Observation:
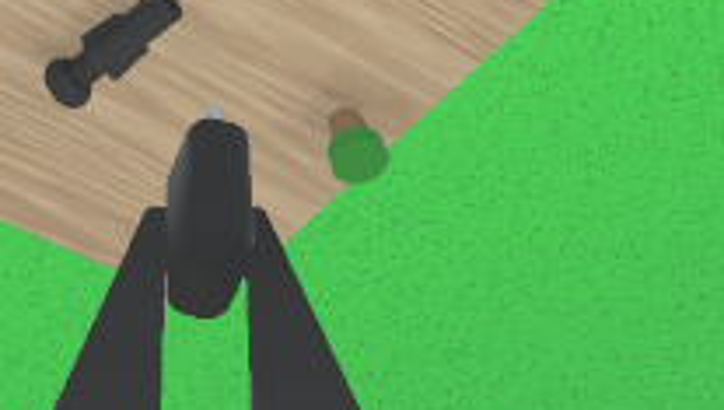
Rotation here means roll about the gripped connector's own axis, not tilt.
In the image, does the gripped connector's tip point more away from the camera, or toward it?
Away
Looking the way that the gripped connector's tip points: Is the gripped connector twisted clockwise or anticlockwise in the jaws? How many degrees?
18.8° clockwise
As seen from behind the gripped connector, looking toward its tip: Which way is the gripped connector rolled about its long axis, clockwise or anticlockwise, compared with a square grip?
Clockwise
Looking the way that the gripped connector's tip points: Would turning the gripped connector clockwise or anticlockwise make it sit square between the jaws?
Anticlockwise
